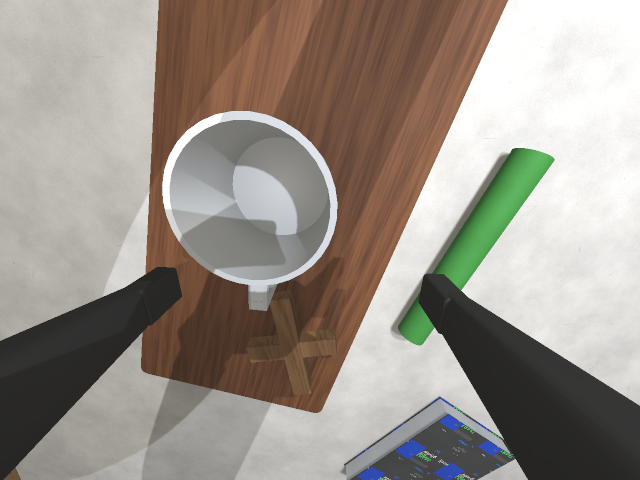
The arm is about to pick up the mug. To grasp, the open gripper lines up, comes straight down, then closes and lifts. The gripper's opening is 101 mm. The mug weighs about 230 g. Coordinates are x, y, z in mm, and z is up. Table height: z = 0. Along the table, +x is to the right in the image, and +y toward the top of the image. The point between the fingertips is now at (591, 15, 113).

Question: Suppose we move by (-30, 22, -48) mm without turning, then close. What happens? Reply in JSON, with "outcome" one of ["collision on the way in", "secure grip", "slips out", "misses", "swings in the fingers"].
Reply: {"outcome": "secure grip"}

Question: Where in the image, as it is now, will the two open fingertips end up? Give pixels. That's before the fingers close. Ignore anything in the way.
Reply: (171, 208) and (341, 212)

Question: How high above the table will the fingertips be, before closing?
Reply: 65 mm

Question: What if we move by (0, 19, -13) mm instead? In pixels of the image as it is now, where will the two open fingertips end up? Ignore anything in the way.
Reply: (189, 229) and (414, 234)

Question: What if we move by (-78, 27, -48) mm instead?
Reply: (91, 199) and (260, 202)

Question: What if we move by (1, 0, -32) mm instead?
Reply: (217, 253) and (400, 257)

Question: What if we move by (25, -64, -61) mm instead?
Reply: (276, 315) and (408, 318)

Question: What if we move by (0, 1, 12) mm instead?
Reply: (160, 295) and (433, 303)

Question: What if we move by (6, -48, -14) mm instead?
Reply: (224, 346) and (408, 352)

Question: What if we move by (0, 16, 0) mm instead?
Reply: (171, 246) and (426, 252)

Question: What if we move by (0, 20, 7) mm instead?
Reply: (157, 242) and (436, 249)
